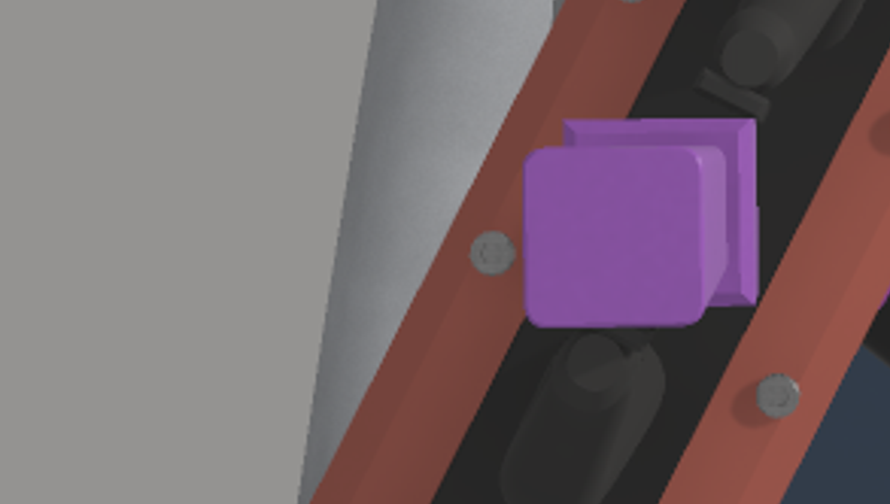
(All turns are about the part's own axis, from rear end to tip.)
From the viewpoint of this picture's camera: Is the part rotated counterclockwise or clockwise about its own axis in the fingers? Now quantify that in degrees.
Counterclockwise, 28°
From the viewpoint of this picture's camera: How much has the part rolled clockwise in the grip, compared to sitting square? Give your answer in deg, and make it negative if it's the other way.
-28
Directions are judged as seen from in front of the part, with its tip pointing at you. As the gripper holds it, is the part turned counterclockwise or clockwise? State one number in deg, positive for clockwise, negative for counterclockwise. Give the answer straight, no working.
-28
